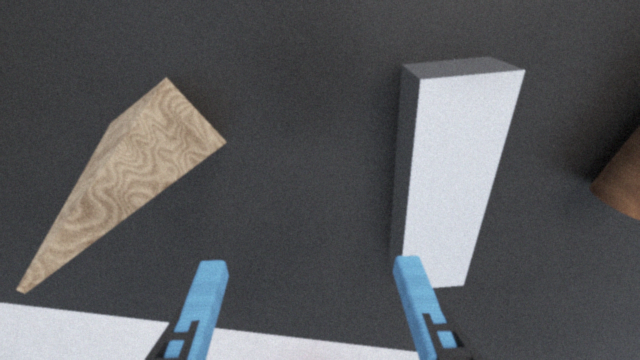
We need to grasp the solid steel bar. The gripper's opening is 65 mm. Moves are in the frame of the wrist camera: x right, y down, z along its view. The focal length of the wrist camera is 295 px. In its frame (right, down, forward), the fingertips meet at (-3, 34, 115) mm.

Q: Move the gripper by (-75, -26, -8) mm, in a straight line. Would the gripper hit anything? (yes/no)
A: yes
